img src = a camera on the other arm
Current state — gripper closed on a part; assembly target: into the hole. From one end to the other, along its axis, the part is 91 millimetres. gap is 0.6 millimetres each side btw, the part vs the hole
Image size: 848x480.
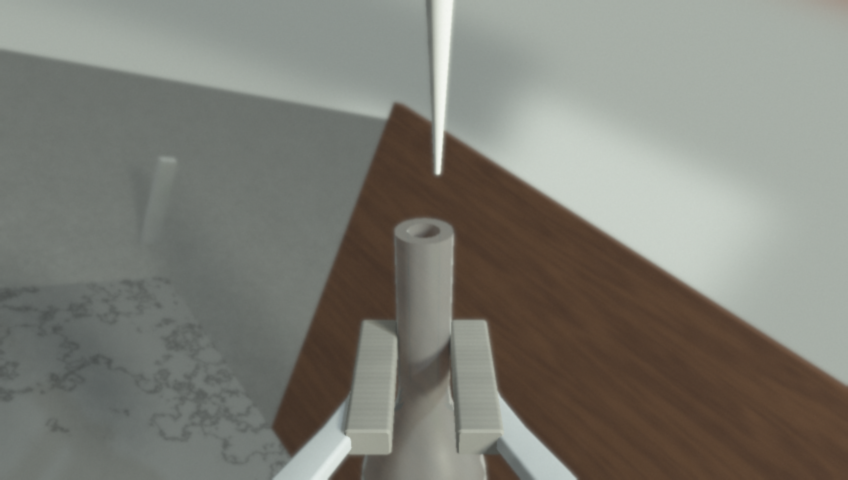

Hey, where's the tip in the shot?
x=437, y=173
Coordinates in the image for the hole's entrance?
x=423, y=230
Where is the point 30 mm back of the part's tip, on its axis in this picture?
x=438, y=36
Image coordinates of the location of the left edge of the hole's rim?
x=407, y=230
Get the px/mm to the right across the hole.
4.1
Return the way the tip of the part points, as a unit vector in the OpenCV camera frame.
[0.00, 0.89, 0.45]
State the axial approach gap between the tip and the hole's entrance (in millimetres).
15.5 mm
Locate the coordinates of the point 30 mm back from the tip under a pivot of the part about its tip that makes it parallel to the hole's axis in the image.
x=438, y=36
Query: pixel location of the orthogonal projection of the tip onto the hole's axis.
x=423, y=171
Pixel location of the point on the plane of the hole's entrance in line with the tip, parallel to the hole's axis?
x=436, y=233
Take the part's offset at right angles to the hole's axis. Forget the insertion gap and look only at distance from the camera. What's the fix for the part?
Move it away from the camera.
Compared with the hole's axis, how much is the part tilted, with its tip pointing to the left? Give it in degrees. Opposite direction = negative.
0.0
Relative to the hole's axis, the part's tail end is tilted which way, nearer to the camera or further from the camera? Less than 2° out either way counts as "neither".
neither
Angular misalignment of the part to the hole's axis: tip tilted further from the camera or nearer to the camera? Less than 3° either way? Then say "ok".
ok
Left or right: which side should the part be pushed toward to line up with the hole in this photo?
left
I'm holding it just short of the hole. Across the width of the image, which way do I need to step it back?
To the left.
